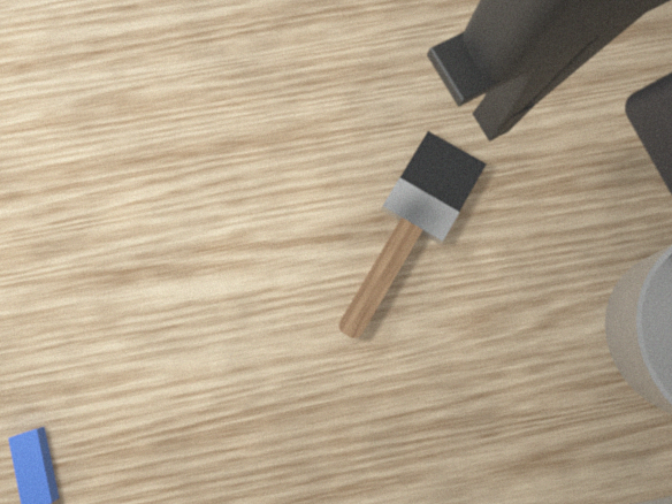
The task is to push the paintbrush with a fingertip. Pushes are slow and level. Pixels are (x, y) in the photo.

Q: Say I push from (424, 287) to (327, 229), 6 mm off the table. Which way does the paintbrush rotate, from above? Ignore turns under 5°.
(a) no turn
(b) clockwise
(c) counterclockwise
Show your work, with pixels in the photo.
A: In the photo, it goes mostly left.
The center of mass is at (414, 219).
The push's line passes below the center of mass.
Pushing left, below the center of mass, turns it clockwise.
Answer: b
